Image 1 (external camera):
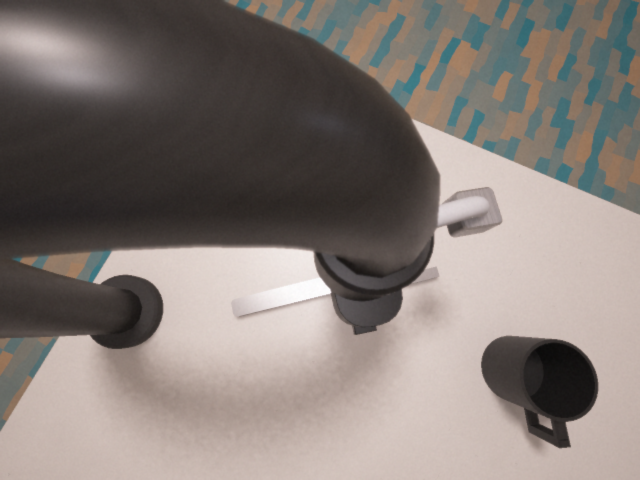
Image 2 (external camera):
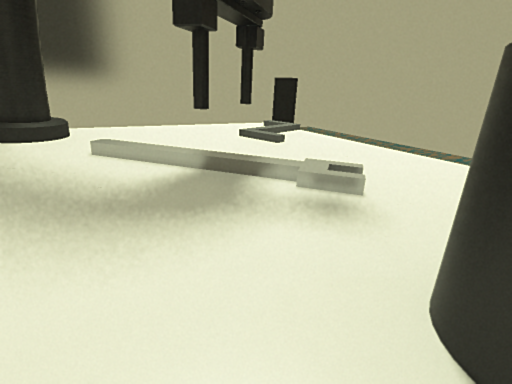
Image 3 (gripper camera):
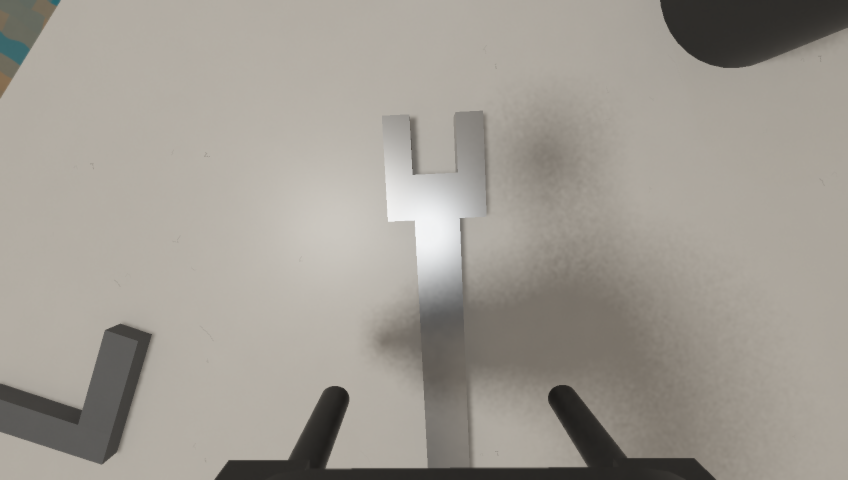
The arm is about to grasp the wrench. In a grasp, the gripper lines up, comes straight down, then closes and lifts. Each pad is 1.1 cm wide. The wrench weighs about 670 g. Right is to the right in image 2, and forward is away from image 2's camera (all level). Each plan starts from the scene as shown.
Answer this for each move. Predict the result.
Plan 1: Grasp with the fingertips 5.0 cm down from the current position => It's held firmly, and lifts cleanly.
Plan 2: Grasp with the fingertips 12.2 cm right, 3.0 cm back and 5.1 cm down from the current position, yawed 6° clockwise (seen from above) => A finger catches its edge, and pushes it aside.
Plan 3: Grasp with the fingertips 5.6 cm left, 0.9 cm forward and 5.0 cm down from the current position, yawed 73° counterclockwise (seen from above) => A finger hits the wrench on the way in.
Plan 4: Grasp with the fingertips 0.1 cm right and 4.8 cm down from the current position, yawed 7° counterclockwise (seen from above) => It's held firmly, and lifts cleanly.
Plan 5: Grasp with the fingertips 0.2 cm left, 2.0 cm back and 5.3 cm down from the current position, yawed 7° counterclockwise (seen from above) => It's held firmly, and lifts cleanly.
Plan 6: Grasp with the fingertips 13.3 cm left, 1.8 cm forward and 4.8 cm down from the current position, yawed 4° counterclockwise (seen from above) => It swings in the fingers, since they grip too far from its center of mass.
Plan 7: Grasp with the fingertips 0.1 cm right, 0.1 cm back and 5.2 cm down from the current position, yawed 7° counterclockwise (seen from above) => It's held firmly, and lifts cleanly.
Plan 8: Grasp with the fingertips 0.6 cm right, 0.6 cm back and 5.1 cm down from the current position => It's held firmly, and lifts cleanly.
